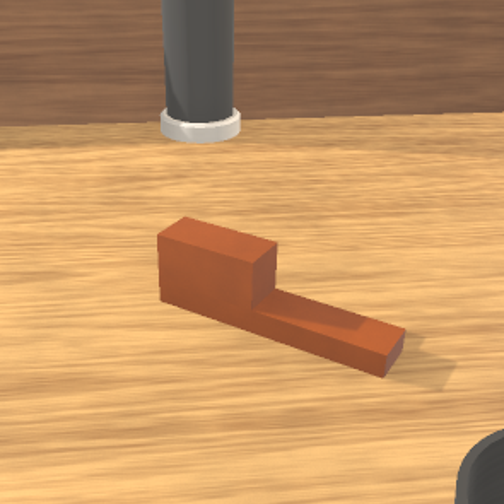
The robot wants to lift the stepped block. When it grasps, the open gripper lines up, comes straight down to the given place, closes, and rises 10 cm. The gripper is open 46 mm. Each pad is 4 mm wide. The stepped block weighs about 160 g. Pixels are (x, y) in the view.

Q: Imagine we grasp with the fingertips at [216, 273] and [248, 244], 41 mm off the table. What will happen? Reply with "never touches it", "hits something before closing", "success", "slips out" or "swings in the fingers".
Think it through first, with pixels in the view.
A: Way in: clear.
The fingers overlap it by 11 mm from their tips.
Width at the pads: 32 mm
Once gripped, the pads press on it head-on.
Weight: about 160 g
Center of mass: [247, 289], 11 mm horizontally from the middle of where it's gripped
The pads can hold that.
Answer: success
